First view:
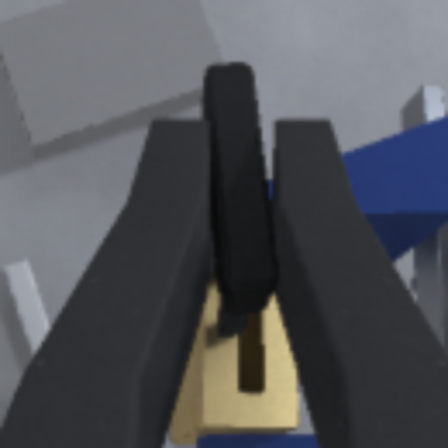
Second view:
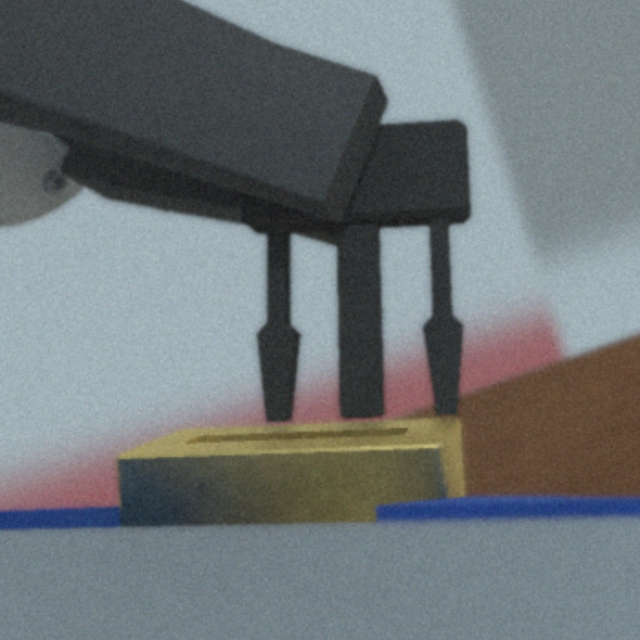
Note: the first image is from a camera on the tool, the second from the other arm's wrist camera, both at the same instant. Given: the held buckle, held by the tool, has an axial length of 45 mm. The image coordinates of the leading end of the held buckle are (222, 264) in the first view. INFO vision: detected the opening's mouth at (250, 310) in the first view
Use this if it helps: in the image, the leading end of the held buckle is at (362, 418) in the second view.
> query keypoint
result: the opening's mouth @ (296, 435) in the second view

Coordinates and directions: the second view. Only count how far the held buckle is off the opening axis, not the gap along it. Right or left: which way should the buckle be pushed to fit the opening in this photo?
It should be pushed to the left.
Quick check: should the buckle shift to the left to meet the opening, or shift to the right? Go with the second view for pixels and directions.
It should shift to the left.
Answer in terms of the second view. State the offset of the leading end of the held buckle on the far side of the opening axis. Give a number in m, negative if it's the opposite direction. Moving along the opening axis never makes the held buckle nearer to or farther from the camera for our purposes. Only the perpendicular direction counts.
0.0030
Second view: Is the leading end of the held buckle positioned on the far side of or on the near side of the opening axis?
Far side
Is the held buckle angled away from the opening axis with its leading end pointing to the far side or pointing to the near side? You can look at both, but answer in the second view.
Near side
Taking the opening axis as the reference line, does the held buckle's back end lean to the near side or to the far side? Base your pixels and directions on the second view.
Far side
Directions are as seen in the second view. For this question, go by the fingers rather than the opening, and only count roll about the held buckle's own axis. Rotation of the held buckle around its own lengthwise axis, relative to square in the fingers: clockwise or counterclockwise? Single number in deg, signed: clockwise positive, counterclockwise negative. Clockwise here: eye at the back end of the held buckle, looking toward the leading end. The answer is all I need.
-6
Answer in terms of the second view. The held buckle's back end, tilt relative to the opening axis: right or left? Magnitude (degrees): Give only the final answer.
Right, 3°
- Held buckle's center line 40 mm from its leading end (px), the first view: (238, 180)
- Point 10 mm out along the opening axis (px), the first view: (265, 296)
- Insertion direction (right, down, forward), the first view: [-0.25, 0.49, 0.83]
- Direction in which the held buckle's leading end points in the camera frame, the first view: [-0.08, 0.51, 0.86]
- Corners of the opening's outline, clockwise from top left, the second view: (182, 443), (199, 435), (410, 427), (403, 435)
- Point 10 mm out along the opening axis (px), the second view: (291, 364)
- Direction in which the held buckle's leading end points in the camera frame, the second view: [0.04, 0.99, -0.17]
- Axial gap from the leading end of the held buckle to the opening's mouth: 0.0010 m
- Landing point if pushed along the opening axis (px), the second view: (363, 425)
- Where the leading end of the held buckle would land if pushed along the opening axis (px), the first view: (220, 266)
